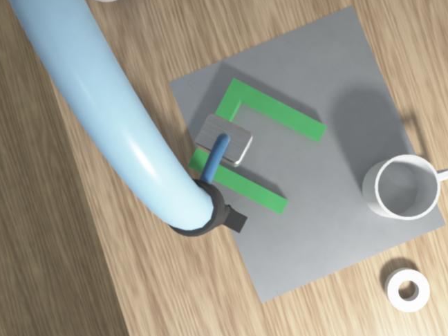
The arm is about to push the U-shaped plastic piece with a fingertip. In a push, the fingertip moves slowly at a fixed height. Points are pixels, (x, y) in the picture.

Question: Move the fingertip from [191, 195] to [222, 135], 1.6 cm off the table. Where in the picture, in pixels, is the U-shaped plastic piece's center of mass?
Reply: [248, 142]

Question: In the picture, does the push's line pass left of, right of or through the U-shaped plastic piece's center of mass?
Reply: Left of it

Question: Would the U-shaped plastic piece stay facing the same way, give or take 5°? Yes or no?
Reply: No
